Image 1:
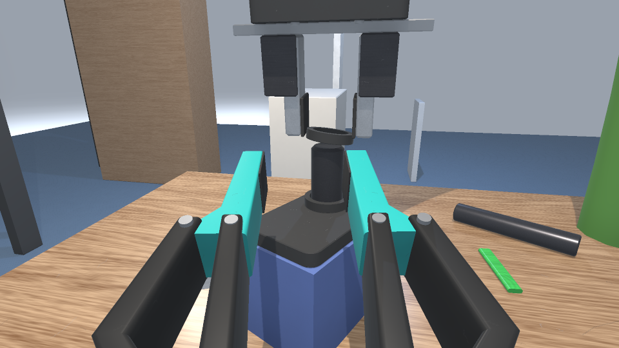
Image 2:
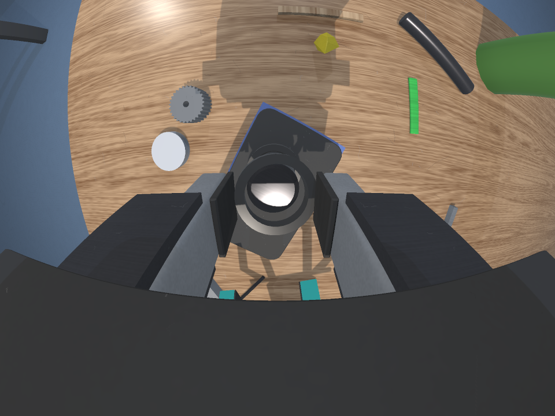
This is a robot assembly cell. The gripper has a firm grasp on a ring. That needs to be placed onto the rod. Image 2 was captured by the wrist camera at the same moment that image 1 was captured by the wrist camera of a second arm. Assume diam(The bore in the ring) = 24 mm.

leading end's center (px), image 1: (329, 140)
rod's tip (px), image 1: (327, 145)
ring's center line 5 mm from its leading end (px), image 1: (330, 132)
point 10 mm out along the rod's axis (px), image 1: (328, 130)
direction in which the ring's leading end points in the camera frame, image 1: [-0.13, 0.96, 0.26]
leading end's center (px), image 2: (275, 192)
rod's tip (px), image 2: (272, 189)
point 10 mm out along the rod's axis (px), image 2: (272, 197)
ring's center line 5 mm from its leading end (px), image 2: (276, 195)
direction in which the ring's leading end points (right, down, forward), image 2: [-0.12, -0.29, 0.95]
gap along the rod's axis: 3.5 mm
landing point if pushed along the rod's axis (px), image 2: (275, 190)
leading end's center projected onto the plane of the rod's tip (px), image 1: (329, 145)
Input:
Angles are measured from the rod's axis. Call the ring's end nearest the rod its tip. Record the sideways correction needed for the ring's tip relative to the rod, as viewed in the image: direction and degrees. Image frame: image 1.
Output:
Right, 7°
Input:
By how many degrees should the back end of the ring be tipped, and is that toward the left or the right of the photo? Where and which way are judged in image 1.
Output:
7°, toward the left.
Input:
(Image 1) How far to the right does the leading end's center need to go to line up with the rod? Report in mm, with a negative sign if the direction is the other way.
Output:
-0.9
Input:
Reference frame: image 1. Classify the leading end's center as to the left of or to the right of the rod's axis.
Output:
right
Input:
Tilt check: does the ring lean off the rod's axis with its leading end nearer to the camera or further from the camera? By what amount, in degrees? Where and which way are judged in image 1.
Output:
4° nearer
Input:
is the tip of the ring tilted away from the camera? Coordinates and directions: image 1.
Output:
no
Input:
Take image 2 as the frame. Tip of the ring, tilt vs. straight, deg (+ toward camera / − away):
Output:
-5°
